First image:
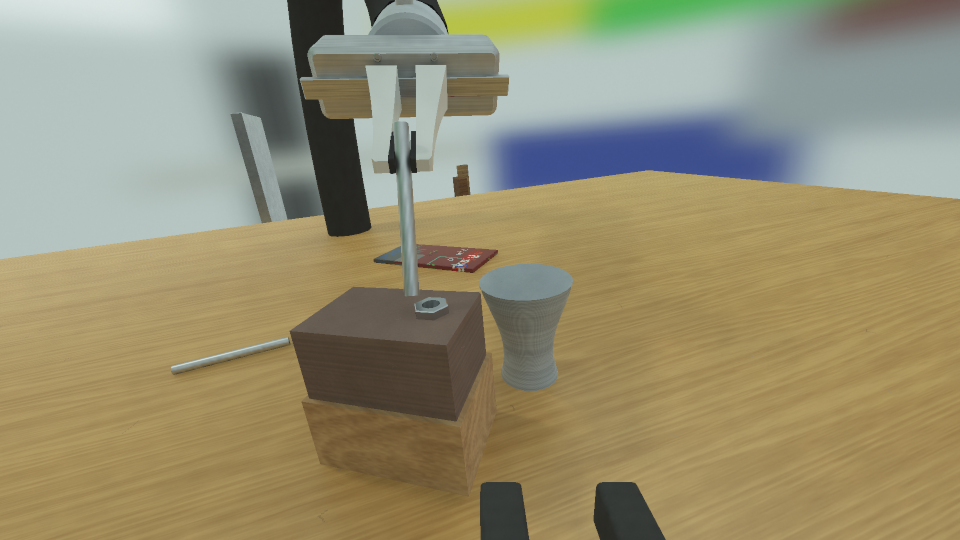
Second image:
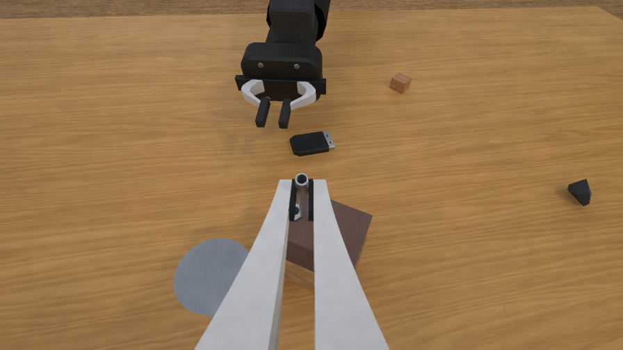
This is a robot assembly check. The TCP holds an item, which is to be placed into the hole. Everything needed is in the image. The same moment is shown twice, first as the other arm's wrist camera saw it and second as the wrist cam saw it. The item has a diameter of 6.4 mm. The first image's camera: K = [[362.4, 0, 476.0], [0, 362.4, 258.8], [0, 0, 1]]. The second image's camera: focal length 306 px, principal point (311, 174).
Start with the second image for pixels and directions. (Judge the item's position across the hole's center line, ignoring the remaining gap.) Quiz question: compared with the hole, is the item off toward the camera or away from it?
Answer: Toward it

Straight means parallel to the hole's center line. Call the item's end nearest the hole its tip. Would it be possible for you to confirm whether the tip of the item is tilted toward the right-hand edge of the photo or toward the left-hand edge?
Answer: It is tilted toward the right-hand edge.

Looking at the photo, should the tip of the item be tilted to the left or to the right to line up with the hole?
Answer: To the left.

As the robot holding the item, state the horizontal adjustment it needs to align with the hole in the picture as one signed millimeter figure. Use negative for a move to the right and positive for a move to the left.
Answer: +7.6 mm

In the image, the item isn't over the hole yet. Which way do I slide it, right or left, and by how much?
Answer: Left, 7.6 mm

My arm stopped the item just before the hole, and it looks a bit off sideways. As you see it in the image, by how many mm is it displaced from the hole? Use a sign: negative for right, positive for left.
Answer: -7.6 mm

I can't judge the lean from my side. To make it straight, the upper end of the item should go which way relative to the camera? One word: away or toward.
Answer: away

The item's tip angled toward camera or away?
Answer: away

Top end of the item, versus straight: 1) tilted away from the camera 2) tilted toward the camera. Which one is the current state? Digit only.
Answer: 2
